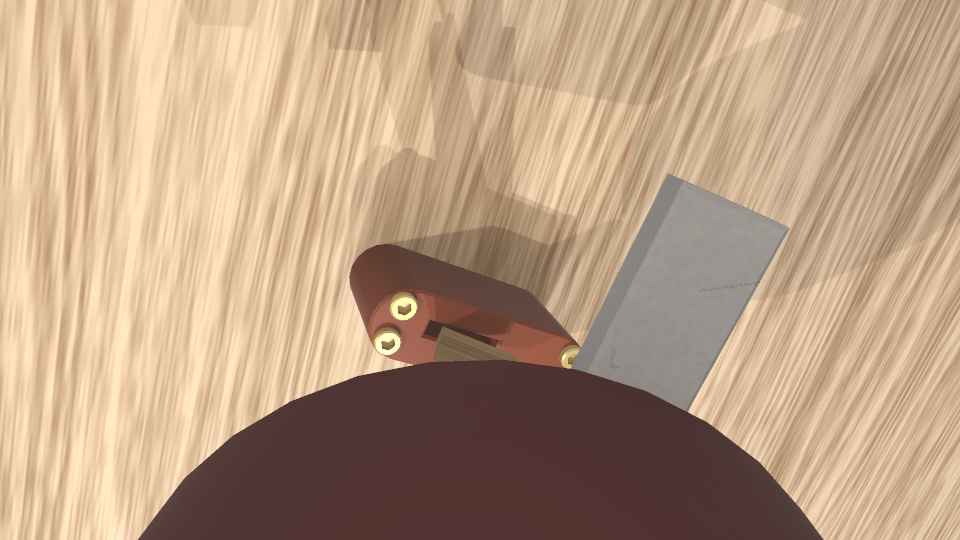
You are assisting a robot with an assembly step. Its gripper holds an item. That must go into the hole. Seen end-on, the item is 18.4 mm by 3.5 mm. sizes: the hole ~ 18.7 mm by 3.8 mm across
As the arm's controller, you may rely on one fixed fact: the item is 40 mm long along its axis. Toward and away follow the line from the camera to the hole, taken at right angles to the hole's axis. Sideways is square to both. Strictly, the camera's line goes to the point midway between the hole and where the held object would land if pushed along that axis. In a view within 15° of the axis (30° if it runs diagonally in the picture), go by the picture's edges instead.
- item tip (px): (476, 347)
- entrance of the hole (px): (463, 338)
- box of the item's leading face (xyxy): [436, 326, 516, 368]
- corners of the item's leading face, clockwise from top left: (442, 326), (516, 355), (510, 368), (436, 339)
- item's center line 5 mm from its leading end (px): (476, 355)
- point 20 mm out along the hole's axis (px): (491, 384)
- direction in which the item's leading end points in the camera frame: [0.00, -0.26, 0.96]
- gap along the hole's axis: 3 mm
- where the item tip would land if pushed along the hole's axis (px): (472, 340)

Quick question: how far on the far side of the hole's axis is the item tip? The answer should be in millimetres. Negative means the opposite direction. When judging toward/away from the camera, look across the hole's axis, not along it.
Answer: 2

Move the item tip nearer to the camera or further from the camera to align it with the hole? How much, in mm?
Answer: nearer, 2 mm

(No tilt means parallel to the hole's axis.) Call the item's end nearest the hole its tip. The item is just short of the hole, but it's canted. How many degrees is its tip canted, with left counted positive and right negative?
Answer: -12°

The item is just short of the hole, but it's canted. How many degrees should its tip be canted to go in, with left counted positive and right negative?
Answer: +12°

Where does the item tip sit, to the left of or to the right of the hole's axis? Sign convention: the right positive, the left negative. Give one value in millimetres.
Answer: 2

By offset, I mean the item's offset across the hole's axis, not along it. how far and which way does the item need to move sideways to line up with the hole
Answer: 2 mm left

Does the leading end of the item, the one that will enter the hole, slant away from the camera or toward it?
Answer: away

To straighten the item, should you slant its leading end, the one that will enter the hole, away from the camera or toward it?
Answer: toward
